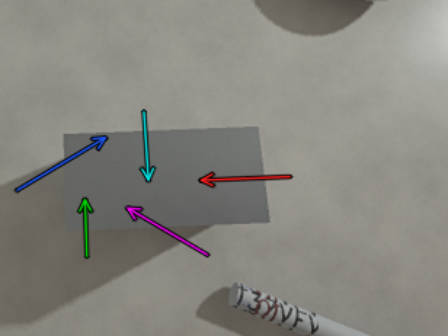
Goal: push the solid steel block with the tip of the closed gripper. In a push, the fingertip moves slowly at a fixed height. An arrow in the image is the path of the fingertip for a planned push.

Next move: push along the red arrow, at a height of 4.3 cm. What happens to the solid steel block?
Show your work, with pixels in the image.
The push goes from [290, 176] to [201, 180].
In the image, it goes mostly left.
The center of mass is at [153, 183].
The push's line passes through the center of mass.
Pushing left, through the center of mass, slides it with almost no turn.
Answer: It slides along with almost no turn.
